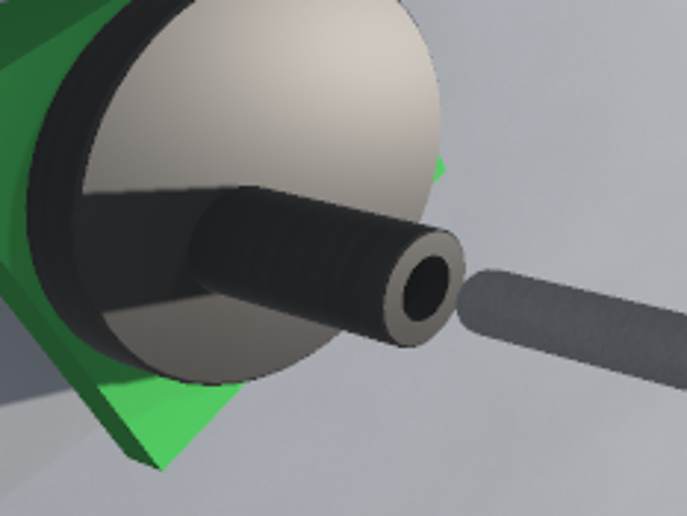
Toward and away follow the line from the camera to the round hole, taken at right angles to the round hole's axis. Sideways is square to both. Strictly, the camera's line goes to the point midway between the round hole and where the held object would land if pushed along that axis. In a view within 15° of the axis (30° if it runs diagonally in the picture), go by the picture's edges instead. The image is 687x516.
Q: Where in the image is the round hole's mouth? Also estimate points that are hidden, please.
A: (426,288)
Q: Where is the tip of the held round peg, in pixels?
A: (465,295)
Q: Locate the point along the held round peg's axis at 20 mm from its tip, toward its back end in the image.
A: (595,328)
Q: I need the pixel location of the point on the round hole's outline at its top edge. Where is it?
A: (438,255)
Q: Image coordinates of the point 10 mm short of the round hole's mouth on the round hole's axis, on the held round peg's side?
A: (487,304)
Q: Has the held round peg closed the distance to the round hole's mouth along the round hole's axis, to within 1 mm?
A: No
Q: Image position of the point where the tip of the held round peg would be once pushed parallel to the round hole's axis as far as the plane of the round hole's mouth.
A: (417,283)
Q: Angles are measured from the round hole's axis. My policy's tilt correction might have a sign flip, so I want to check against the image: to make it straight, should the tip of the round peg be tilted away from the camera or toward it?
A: The tip should be tilted toward the camera.
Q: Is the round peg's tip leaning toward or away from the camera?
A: It's leaning away from the camera.
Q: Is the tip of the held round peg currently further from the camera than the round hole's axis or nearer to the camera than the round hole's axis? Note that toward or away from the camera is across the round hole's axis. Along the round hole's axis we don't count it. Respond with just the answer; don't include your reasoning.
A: Nearer
